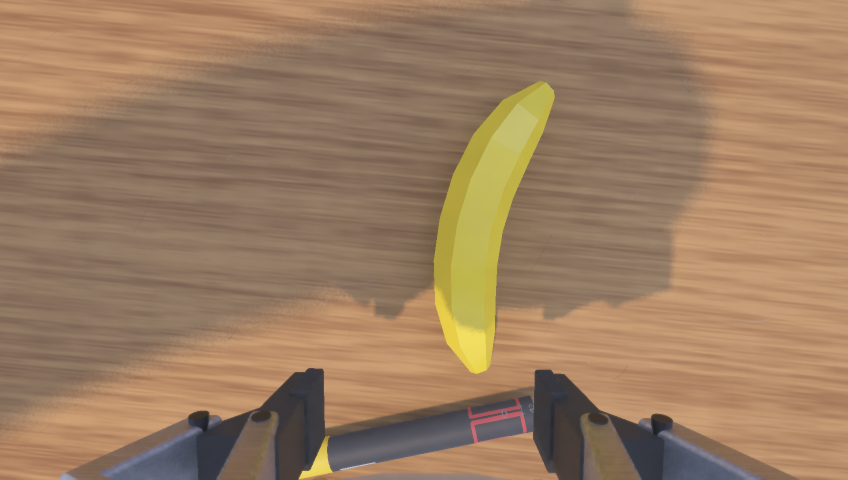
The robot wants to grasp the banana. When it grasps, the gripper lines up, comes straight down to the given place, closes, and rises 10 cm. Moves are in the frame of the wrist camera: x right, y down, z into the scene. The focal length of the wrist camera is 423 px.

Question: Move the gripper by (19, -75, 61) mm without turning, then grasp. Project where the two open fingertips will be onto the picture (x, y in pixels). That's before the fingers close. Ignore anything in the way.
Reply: (395, 192) and (540, 192)

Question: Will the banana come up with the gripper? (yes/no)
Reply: yes
